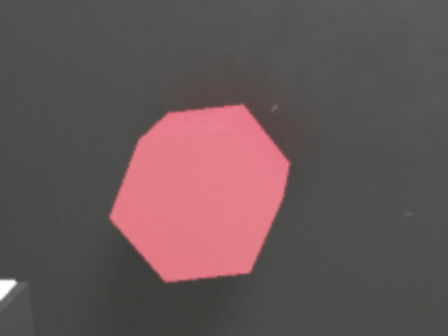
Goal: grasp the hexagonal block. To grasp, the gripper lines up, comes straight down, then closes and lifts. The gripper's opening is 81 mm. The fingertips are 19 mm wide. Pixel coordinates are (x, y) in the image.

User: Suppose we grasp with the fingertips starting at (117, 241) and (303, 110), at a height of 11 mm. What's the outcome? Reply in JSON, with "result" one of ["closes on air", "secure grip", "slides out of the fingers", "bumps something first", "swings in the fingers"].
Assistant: {"result": "secure grip"}
